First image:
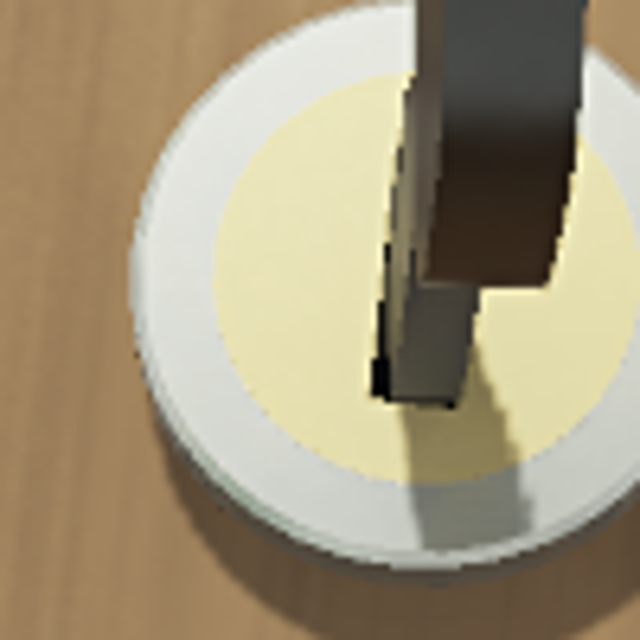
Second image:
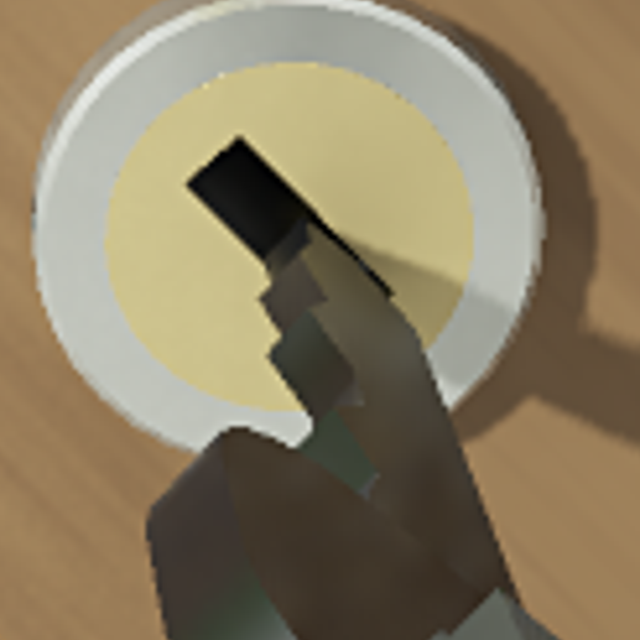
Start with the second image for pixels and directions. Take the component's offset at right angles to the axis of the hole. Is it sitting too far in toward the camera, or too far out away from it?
Too far out away from it
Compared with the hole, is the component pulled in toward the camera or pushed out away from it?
Pushed out
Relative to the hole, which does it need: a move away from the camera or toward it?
toward
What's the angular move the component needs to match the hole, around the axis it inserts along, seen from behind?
6 degrees clockwise
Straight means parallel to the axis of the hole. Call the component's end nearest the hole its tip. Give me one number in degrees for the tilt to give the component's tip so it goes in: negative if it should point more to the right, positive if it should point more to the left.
-2°
